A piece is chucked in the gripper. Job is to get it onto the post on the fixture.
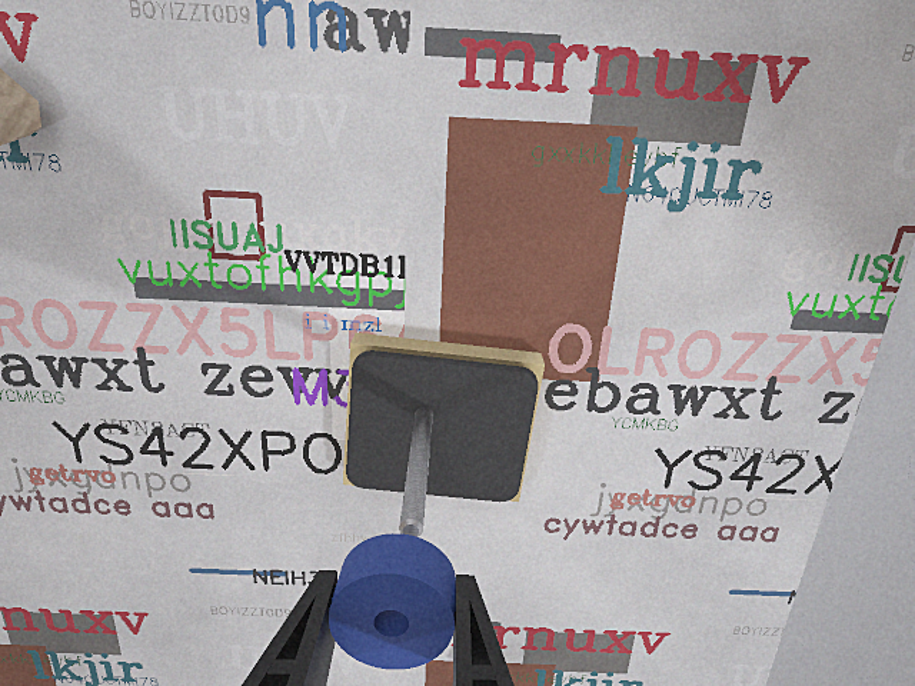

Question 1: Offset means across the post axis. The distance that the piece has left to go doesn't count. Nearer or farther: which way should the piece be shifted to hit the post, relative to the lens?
Nearer
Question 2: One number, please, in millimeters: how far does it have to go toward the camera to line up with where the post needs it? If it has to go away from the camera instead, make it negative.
+2 mm
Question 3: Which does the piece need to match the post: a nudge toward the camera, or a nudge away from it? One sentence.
It needs a nudge toward the camera.
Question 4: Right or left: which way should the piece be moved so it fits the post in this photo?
right
